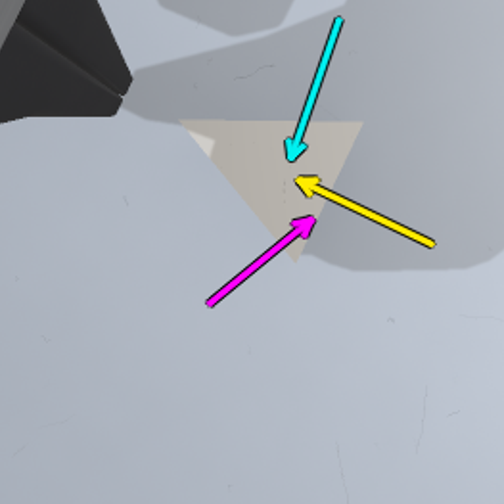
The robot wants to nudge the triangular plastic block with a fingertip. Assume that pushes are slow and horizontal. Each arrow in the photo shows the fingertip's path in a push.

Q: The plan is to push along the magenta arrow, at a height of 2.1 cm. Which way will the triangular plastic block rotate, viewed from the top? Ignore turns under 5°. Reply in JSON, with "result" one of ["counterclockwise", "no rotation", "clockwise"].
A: {"result": "counterclockwise"}
